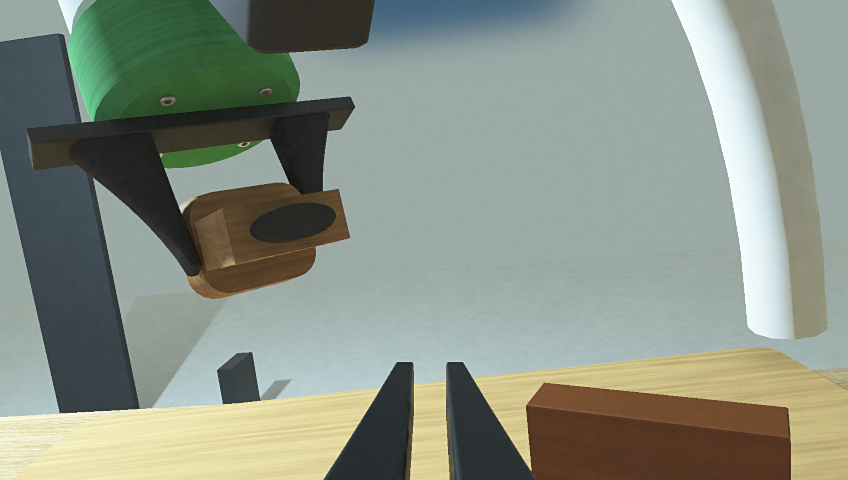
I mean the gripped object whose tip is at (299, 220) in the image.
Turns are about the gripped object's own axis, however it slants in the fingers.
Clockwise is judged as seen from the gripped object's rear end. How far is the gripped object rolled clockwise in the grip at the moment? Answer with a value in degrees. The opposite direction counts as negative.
-2
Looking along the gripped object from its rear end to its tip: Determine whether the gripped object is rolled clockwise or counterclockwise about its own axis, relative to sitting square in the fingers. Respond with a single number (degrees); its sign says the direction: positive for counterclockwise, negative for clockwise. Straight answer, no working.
2
